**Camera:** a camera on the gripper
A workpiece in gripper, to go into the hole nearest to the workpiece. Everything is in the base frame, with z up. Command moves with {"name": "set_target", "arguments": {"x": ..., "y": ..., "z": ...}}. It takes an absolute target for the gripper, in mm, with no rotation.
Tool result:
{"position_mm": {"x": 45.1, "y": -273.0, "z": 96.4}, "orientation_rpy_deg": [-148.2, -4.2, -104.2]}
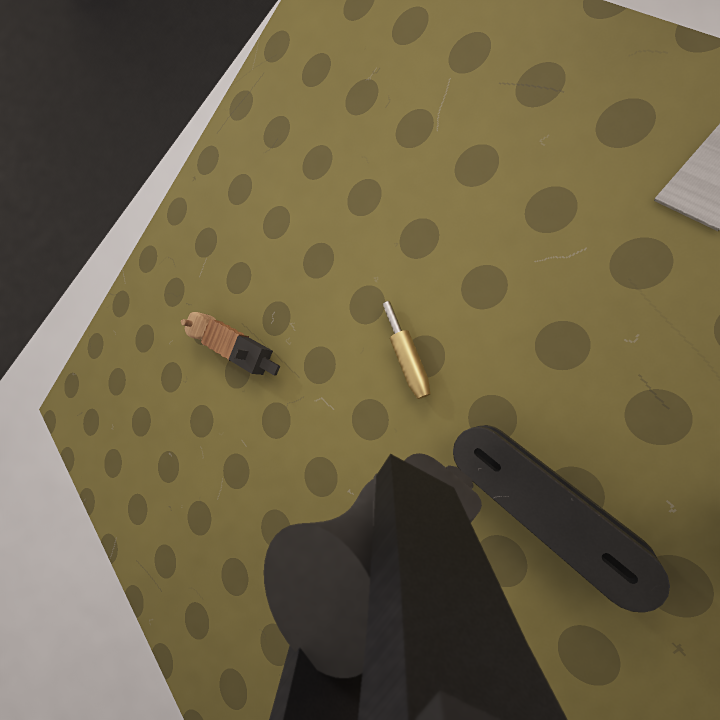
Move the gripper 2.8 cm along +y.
{"name": "set_target", "arguments": {"x": 45.1, "y": -245.0, "z": 96.4}}

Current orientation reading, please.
[-148.2, -4.2, -104.2]
